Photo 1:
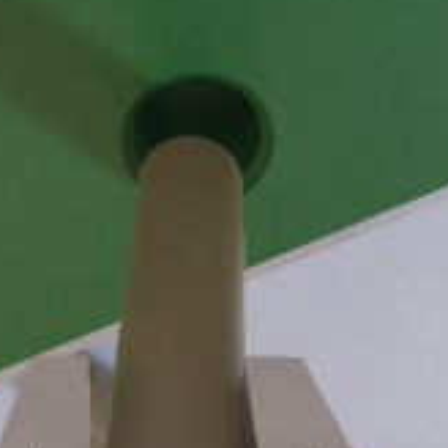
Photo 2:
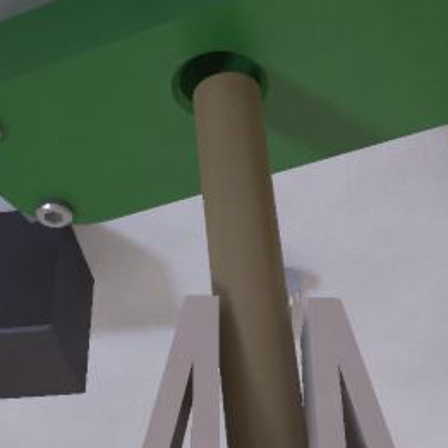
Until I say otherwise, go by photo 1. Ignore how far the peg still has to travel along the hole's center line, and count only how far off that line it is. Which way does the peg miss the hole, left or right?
left
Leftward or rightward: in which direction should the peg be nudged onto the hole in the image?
Rightward
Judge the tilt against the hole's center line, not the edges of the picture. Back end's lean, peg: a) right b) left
b
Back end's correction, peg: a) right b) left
a
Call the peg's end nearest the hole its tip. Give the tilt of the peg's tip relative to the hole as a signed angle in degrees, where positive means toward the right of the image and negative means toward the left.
+4°
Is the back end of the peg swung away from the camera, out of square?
No
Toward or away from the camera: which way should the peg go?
Toward the camera
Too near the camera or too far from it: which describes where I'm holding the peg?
Too far from it.
